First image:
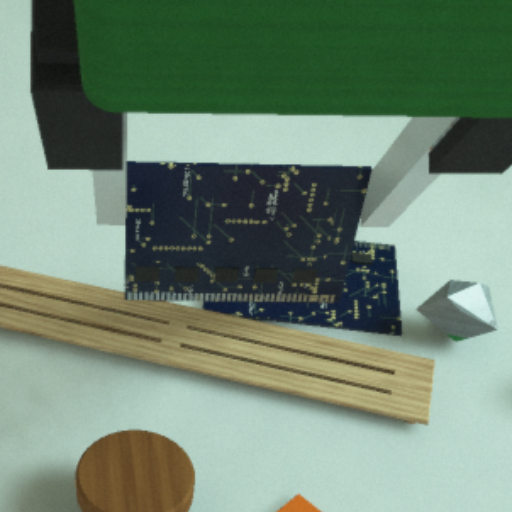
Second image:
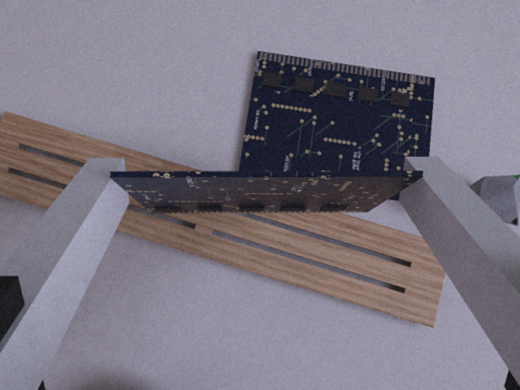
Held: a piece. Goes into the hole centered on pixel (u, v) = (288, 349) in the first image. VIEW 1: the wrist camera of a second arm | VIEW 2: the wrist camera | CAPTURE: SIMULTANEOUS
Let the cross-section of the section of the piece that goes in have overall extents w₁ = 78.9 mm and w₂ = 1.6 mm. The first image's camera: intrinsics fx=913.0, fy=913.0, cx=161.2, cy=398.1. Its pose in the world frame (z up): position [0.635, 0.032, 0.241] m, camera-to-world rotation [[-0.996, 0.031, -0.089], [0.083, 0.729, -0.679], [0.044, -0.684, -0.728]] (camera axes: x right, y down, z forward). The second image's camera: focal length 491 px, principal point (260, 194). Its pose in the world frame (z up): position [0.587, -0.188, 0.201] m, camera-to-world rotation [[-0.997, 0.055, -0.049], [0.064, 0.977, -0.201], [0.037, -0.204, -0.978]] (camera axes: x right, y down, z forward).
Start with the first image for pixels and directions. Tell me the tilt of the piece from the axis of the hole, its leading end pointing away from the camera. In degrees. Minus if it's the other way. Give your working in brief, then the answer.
If it were straight, the piece would be seen about 50° from end-on
It's seen about 49° from end-on
Its back end leans 50 - 49 = 1° toward the camera, so its leading end points away from the camera
Answer: 1

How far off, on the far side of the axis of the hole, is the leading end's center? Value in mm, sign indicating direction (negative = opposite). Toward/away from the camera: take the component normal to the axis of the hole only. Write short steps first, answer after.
Leading end at (232, 300), hole at (288, 349)
Gap along the axis ≈ 17.7 mm
Pushed straight in, it lands at (227, 335)
Its miss has a component of 3.7 px away from the camera
Scale that way ≈ 1.8 px/mm
Offset = 3.7 / 1.8 = 2.1 mm
Answer: 2.1

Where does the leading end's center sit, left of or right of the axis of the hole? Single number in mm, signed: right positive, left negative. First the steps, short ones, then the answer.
Leading end at (232, 300), hole at (288, 349)
Gap along the axis ≈ 17.7 mm
Pushed straight in, it lands at (227, 335)
Its miss has a component of 62.7 px left
Scale that way ≈ 2.66 px/mm
Offset = 62.7 / 2.66 = 23.6 mm
Answer: -23.6

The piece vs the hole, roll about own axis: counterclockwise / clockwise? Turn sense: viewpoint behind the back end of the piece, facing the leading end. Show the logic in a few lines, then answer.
Across its leading end, its midline runs from (129, 299) to (334, 301)
Matched to the hole, that would run from (133, 279) to (334, 322)
So it's rolled about 17° counterclockwise
Answer: counterclockwise
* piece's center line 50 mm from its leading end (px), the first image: (247, 184)
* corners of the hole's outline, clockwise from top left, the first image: (190, 325), (391, 370), (390, 374), (189, 329)
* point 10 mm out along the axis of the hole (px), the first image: (292, 329)
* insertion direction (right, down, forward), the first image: [-0.04, 0.68, 0.73]
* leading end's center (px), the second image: (260, 211)
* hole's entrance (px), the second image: (315, 235)
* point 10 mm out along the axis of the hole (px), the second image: (319, 232)
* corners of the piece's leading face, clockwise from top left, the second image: (156, 209), (362, 208), (362, 212), (156, 213)
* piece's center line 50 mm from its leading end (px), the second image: (267, 180)
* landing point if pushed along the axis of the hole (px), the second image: (258, 218)
